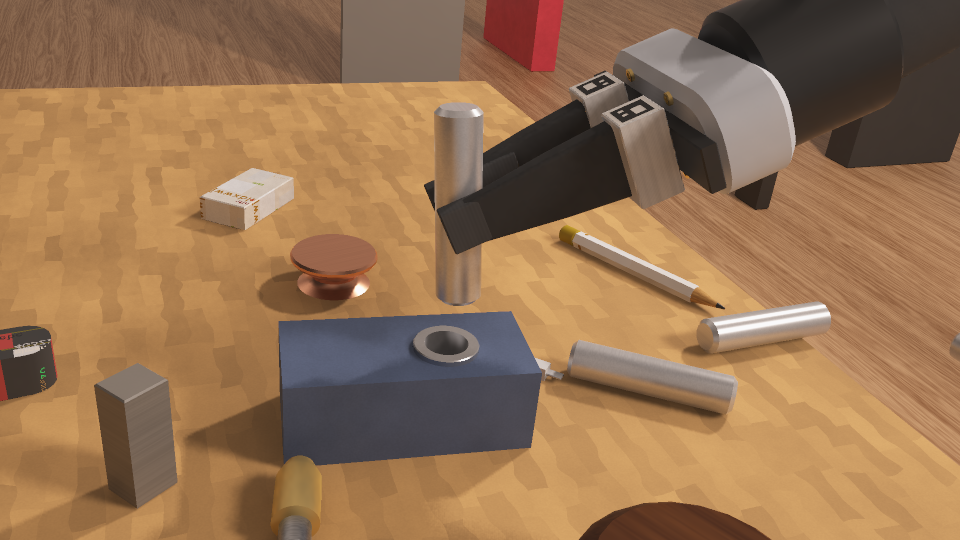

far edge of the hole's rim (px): (447, 331)
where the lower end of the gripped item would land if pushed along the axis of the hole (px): (454, 346)
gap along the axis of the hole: 21.7 mm
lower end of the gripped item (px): (458, 298)
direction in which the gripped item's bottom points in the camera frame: [-0.01, 0.92, 0.40]
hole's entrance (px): (446, 342)
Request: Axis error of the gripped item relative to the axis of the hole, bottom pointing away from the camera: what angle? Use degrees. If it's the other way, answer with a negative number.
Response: -4
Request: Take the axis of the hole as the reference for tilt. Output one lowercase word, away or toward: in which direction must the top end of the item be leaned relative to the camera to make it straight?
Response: toward
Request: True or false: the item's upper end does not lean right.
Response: true
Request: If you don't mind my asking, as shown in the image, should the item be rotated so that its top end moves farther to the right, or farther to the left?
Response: Its top end should move 5° farther to the right.
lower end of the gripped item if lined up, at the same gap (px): (450, 295)
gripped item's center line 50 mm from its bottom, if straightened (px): (469, 176)
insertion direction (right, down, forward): [-0.09, 0.88, 0.47]
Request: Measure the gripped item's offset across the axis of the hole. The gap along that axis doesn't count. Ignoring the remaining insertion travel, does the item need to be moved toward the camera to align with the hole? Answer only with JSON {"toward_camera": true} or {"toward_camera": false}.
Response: {"toward_camera": false}
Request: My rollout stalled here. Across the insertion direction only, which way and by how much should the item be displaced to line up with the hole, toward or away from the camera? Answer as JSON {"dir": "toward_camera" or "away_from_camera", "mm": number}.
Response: {"dir": "away_from_camera", "mm": 2.0}
